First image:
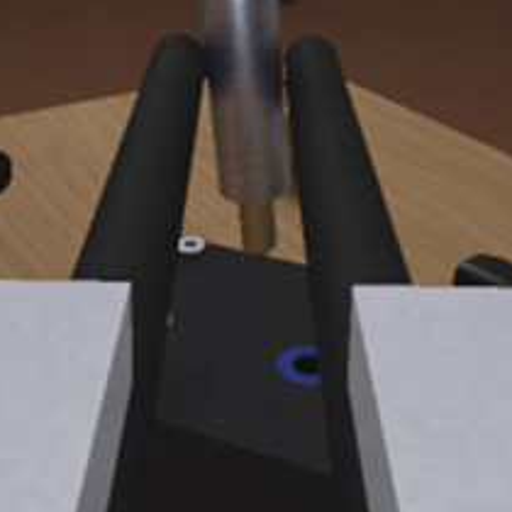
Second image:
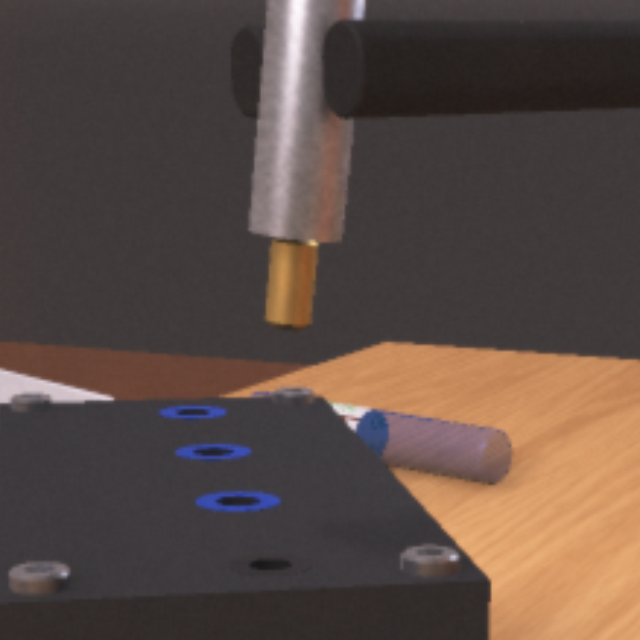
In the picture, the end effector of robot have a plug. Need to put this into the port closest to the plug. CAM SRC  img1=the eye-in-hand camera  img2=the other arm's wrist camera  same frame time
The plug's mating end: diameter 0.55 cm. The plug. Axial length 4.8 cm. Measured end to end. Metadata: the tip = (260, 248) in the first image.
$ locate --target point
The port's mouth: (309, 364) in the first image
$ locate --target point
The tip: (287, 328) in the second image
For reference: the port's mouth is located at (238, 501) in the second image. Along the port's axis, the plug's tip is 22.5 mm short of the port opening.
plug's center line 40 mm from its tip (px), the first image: (238, 3)
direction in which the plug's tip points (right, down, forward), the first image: [0.08, 0.93, 0.35]
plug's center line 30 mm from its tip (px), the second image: (310, 66)
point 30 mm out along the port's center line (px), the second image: (232, 259)
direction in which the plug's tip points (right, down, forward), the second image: [-0.12, 0.94, 0.33]
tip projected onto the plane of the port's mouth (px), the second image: (289, 511)
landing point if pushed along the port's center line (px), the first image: (260, 374)
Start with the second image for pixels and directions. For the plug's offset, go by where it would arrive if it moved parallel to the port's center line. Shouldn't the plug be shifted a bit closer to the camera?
No
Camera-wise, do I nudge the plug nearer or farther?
farther
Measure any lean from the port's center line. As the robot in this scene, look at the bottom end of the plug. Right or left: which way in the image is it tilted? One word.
left
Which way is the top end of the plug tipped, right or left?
It's tipped right.
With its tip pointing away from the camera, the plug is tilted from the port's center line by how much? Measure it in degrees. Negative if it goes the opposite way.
1
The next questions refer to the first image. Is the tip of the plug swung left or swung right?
It's swung right.
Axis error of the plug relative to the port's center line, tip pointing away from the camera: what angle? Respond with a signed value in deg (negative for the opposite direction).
4
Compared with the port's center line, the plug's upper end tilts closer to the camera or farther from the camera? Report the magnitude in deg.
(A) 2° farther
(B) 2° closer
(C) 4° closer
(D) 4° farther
C
